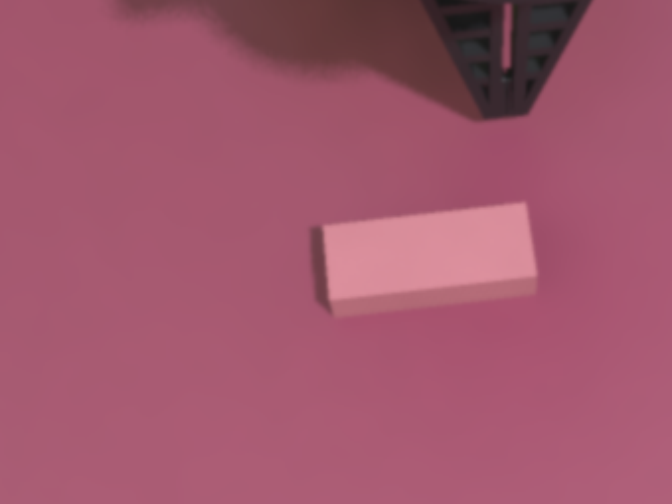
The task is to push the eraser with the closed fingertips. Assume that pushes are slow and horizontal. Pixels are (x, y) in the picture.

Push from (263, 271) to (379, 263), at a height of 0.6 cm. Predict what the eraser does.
It slides along with almost no turn.
